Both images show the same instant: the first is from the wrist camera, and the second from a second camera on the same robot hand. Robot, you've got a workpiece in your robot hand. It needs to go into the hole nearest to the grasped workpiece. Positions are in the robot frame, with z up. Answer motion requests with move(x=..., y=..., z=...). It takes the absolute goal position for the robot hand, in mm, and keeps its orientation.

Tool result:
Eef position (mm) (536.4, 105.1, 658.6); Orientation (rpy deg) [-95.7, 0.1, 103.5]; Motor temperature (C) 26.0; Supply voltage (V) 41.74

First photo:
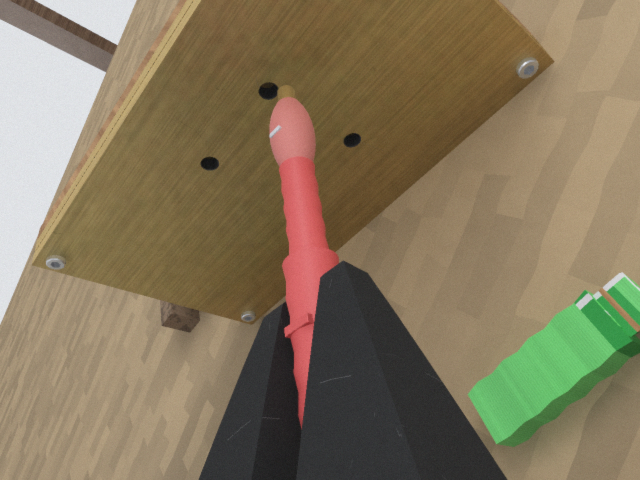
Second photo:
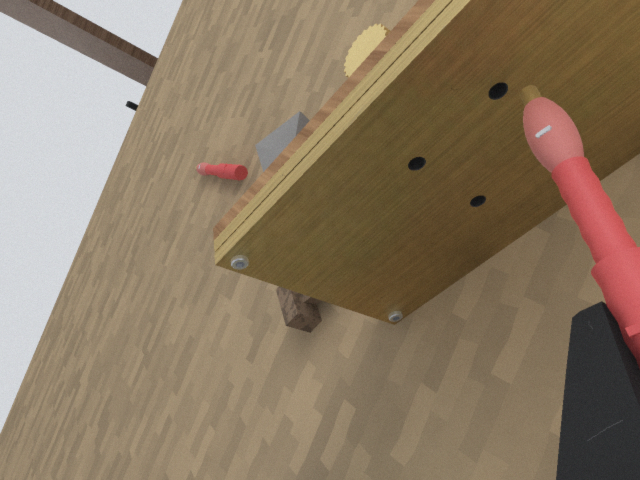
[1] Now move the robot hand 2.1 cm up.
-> move(x=536.4, y=105.1, z=679.6)
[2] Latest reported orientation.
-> [-95.7, 0.1, 103.5]
